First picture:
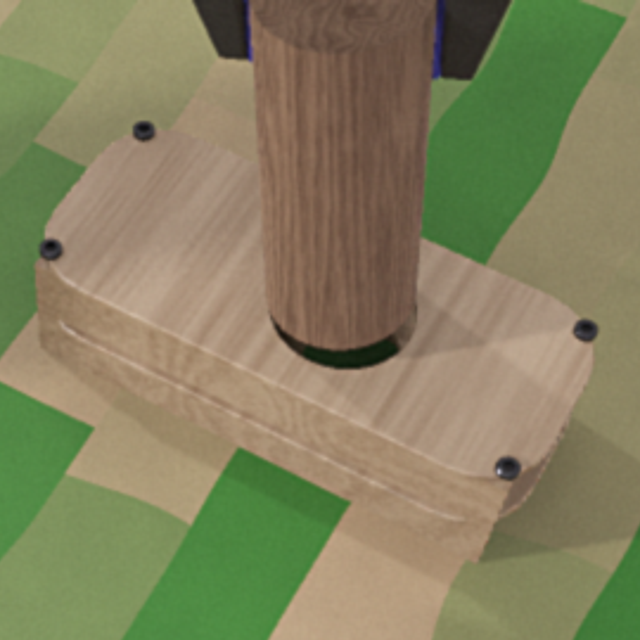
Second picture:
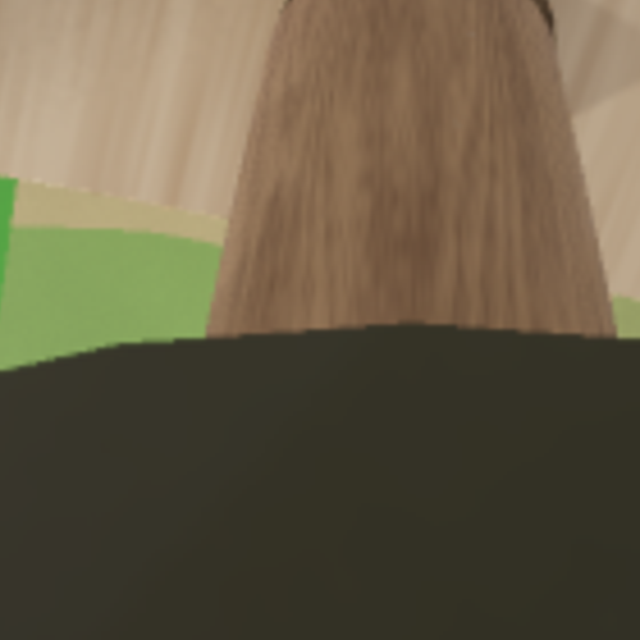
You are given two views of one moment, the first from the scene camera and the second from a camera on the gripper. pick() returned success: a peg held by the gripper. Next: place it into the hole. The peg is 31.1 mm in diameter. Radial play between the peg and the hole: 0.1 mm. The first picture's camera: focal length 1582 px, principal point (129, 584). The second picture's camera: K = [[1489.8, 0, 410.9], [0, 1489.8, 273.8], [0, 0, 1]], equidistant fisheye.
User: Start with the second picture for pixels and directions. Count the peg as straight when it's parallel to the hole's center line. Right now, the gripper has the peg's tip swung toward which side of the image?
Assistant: Right
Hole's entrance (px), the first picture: (343, 309)
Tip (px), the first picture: (340, 289)
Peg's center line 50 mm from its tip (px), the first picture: (342, 108)
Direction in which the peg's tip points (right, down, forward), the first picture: [0.11, 0.49, 0.87]
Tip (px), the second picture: (411, 83)
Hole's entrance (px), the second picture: (416, 57)
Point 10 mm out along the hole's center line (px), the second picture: (428, 95)
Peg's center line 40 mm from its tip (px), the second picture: (411, 286)
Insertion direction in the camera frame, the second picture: [-0.12, -0.52, 0.85]
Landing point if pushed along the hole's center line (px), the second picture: (403, 59)
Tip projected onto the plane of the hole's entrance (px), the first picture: (336, 308)
